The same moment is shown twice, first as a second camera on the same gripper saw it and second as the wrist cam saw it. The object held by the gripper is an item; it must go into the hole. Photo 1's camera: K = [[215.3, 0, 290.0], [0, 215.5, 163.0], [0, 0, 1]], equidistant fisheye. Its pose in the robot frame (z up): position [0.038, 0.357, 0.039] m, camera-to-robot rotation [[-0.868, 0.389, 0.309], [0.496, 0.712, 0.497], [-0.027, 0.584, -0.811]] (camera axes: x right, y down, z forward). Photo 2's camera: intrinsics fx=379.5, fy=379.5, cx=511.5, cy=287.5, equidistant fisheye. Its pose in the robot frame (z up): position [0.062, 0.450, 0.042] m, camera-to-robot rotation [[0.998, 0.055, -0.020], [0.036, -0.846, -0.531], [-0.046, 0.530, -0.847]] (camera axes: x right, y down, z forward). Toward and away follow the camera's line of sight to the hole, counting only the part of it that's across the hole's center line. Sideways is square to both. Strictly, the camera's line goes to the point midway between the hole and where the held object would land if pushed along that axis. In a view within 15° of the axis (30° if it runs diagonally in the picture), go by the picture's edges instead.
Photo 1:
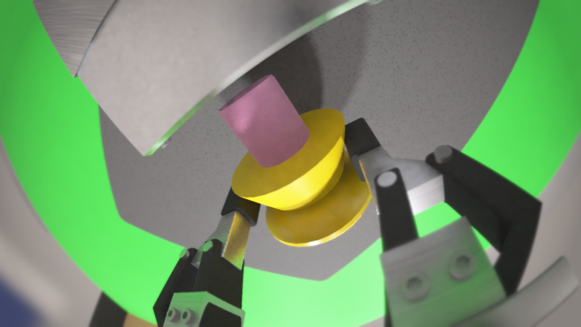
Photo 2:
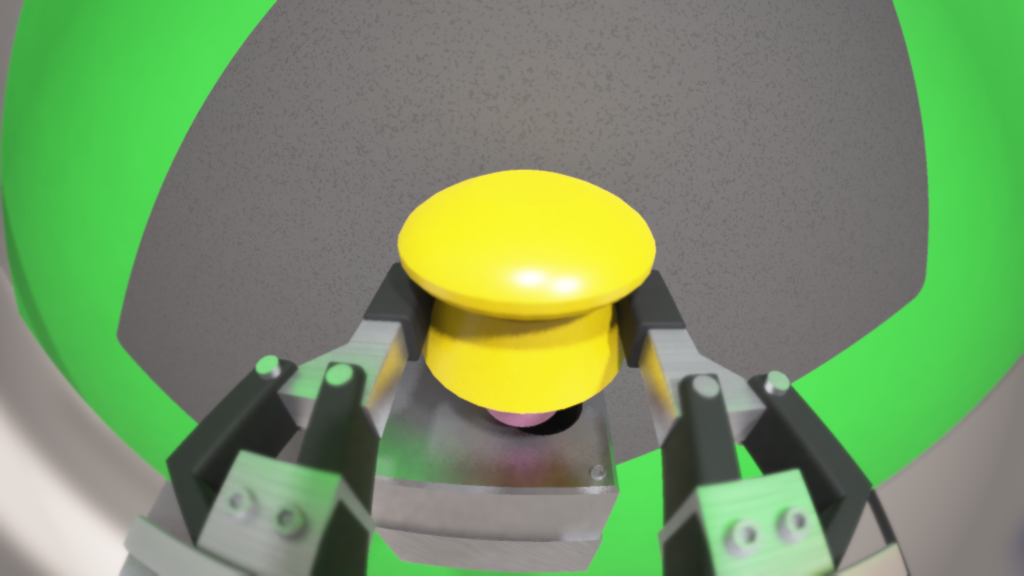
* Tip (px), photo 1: (244, 91)
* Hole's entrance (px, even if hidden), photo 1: (223, 86)
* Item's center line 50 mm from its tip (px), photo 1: (313, 188)
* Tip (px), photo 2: (522, 396)
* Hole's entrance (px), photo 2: (542, 403)
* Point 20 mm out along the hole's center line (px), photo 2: (544, 356)
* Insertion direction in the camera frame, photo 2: [0.03, 0.85, 0.53]
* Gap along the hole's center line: 6.2 mm
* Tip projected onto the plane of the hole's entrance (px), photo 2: (522, 410)
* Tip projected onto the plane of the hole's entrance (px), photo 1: (233, 78)
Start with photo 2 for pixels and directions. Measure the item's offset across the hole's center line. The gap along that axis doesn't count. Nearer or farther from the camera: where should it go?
farther
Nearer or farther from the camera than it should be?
nearer
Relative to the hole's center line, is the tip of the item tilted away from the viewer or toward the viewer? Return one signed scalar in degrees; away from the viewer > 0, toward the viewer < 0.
+2
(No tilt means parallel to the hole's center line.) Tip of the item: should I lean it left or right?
Right.
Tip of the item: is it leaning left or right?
Left.
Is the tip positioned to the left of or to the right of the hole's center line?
Left
